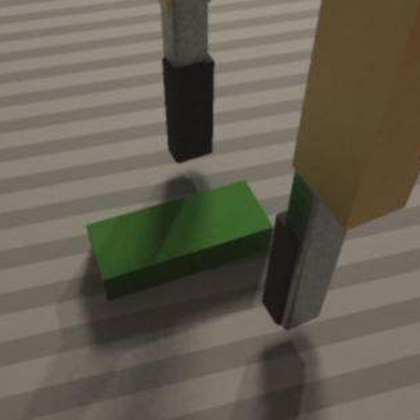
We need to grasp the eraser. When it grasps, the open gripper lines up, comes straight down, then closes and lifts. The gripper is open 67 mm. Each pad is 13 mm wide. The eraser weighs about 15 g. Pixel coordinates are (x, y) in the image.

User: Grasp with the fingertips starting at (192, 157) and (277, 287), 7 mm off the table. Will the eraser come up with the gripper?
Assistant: Yes
